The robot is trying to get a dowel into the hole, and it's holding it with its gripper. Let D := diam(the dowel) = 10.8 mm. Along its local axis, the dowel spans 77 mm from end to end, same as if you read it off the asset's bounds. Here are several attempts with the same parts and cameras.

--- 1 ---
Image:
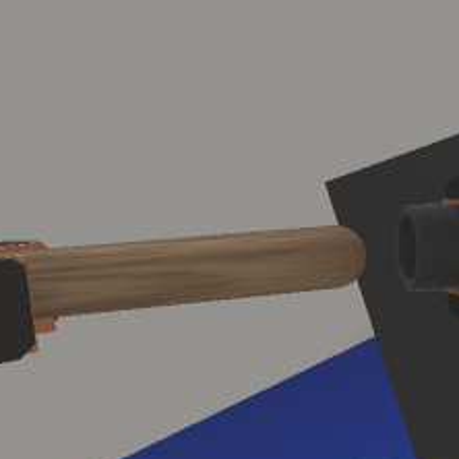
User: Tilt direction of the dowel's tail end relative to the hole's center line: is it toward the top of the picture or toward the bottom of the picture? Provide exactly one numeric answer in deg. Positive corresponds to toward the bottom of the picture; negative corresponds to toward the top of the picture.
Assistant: 3
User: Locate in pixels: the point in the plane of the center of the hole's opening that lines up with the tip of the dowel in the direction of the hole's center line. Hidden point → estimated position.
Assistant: (403, 252)
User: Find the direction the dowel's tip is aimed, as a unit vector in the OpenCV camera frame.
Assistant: [0.95, -0.08, 0.31]

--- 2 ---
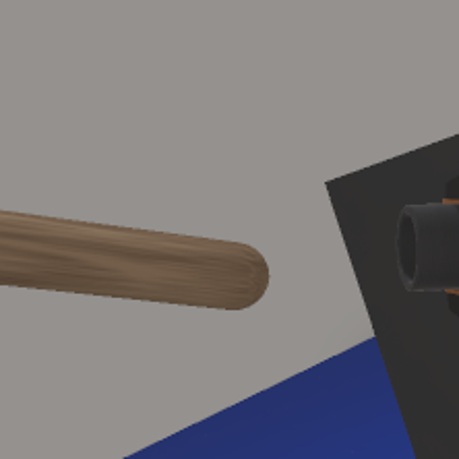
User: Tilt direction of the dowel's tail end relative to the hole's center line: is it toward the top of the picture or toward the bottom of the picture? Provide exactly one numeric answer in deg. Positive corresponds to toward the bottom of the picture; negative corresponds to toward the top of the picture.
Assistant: -10
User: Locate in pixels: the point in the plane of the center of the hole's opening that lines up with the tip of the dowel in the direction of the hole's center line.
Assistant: (411, 272)
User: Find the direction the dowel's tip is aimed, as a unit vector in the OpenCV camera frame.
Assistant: [0.92, 0.15, 0.35]

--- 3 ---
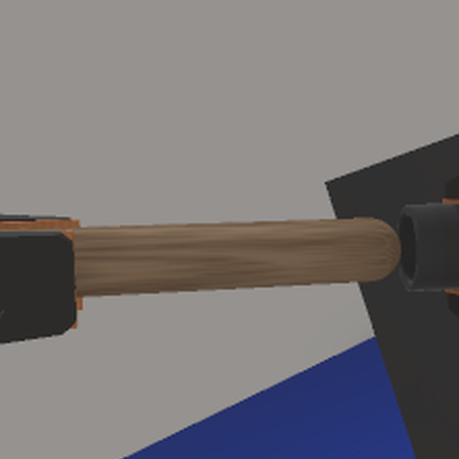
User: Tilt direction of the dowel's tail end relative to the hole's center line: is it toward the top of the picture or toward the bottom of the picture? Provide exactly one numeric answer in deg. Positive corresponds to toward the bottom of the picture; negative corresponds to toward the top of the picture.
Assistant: 0
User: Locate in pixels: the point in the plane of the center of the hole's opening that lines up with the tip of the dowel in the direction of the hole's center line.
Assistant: (406, 248)
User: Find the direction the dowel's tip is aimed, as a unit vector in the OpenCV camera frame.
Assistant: [0.95, -0.03, 0.32]

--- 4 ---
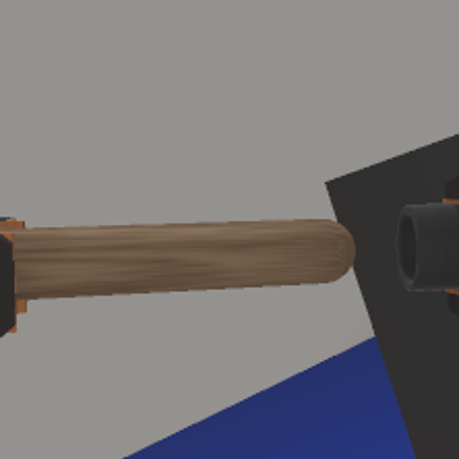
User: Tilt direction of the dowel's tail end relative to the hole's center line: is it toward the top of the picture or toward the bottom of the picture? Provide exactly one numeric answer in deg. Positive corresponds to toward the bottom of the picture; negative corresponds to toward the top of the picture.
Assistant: 0
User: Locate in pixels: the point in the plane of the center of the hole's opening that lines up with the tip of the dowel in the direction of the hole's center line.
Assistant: (407, 247)
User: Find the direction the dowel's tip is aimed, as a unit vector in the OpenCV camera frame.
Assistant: [0.94, -0.03, 0.33]

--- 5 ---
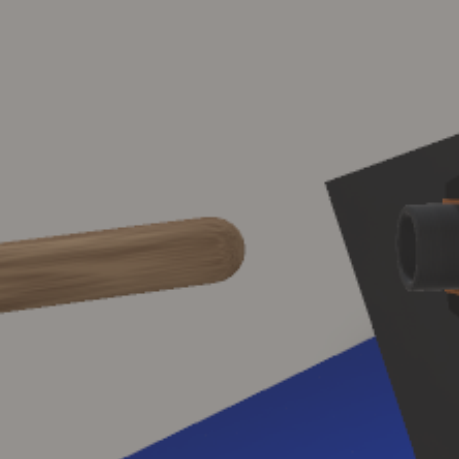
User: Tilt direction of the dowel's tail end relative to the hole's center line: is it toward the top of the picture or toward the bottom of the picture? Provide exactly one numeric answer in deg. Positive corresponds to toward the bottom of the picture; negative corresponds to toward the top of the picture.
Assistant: 5
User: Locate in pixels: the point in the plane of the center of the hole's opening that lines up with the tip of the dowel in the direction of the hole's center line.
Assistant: (406, 239)
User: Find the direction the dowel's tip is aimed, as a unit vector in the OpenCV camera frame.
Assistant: [0.97, -0.13, 0.20]

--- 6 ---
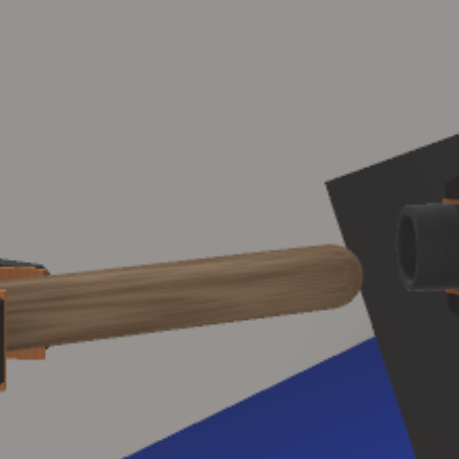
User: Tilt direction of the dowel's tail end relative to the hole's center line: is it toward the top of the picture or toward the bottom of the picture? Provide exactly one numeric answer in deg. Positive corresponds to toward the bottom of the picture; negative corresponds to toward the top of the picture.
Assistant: 4
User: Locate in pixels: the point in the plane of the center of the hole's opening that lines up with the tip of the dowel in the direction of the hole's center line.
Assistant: (408, 270)
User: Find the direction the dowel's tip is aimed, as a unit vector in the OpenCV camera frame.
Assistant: [0.95, -0.10, 0.29]

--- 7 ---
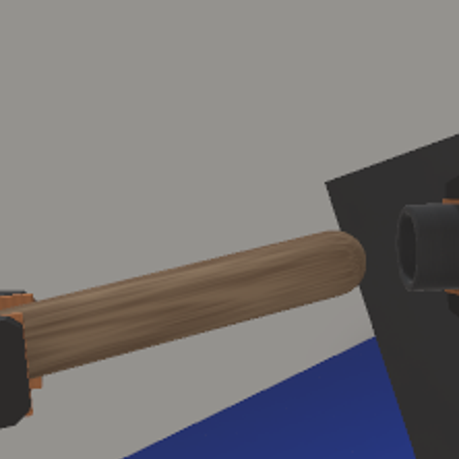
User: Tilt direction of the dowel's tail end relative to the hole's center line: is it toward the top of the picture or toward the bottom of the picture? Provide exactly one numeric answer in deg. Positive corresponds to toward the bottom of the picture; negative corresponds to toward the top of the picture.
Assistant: 12
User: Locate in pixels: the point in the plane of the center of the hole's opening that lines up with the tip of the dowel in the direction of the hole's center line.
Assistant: (413, 253)
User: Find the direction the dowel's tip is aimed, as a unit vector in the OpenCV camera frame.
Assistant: [0.91, -0.23, 0.35]

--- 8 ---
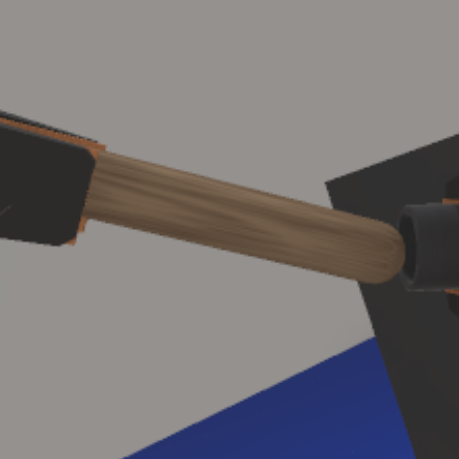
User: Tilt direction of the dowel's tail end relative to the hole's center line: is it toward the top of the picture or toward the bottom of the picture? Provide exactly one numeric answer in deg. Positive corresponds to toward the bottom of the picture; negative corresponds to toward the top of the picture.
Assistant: -16
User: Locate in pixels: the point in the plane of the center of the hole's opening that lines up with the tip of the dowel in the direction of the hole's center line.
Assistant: (407, 259)
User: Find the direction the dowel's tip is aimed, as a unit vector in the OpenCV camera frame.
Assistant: [0.92, 0.25, 0.31]
